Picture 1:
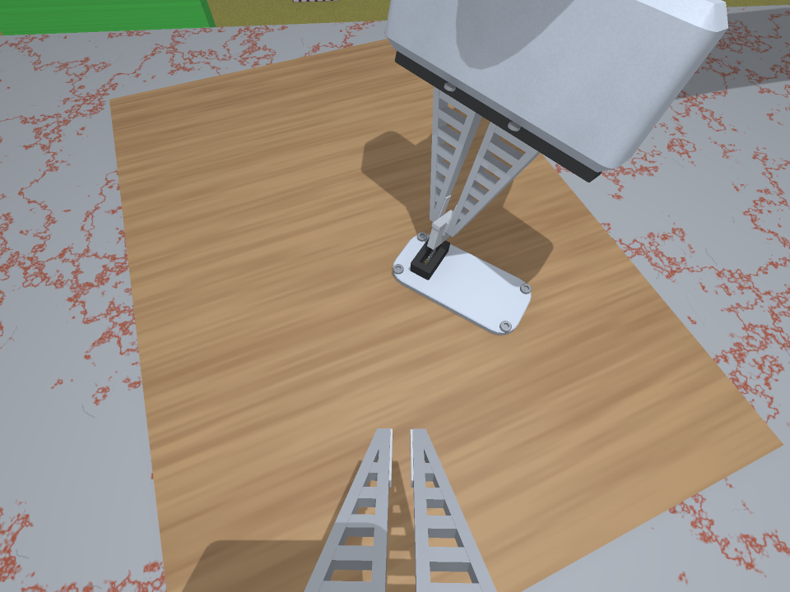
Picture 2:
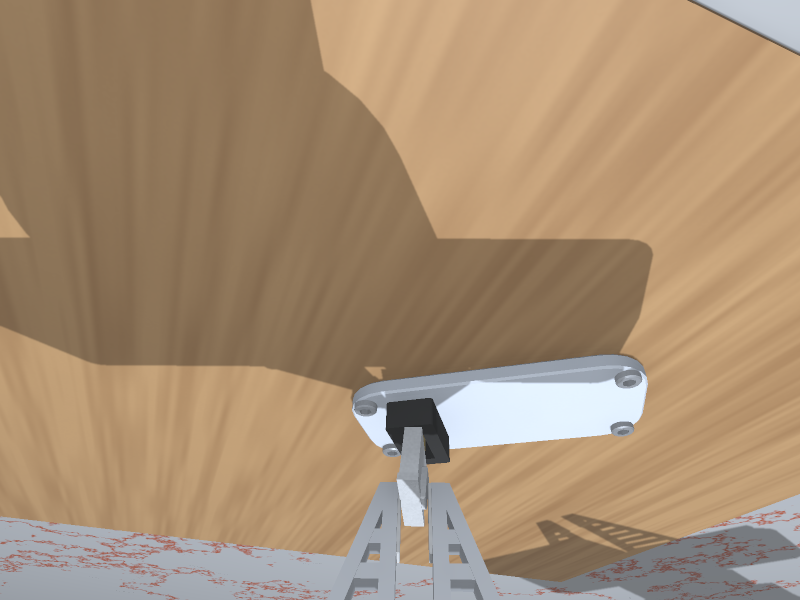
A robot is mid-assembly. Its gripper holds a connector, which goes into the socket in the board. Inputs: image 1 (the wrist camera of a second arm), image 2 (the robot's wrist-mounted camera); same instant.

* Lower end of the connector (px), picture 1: (438, 241)
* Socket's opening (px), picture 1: (430, 253)
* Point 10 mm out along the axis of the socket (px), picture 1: (432, 242)
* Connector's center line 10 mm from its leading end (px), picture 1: (442, 228)
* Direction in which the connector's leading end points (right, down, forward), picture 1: [-0.15, 0.66, 0.73]
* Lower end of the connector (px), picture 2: (416, 448)
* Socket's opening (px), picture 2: (419, 446)
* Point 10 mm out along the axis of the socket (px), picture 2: (419, 481)
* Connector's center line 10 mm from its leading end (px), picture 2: (413, 479)
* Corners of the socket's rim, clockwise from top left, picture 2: (402, 433), (421, 431), (435, 458), (417, 459)
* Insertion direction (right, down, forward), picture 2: [0.02, -0.77, 0.64]
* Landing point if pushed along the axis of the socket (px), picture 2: (416, 435)
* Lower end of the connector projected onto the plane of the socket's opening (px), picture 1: (437, 245)
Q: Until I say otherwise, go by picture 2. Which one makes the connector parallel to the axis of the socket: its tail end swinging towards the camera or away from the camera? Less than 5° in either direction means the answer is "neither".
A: Away
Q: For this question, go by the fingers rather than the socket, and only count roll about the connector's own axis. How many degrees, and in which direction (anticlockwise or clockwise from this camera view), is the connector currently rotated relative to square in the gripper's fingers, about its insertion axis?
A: 5°, anticlockwise
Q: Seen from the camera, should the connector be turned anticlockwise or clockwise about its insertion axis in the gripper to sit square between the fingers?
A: Clockwise
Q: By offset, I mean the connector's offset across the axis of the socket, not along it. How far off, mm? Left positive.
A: 1 mm
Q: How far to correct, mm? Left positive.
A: -1 mm
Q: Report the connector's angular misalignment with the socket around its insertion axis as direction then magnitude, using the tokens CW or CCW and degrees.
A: CW 8
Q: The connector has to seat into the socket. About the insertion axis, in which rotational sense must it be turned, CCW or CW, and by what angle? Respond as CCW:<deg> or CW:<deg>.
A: CCW:8
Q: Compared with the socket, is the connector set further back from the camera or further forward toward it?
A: Further forward
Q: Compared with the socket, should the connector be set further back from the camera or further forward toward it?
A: Further back
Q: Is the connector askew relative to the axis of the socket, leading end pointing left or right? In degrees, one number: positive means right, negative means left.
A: +4
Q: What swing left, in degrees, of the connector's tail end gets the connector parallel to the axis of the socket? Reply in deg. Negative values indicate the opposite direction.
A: -4
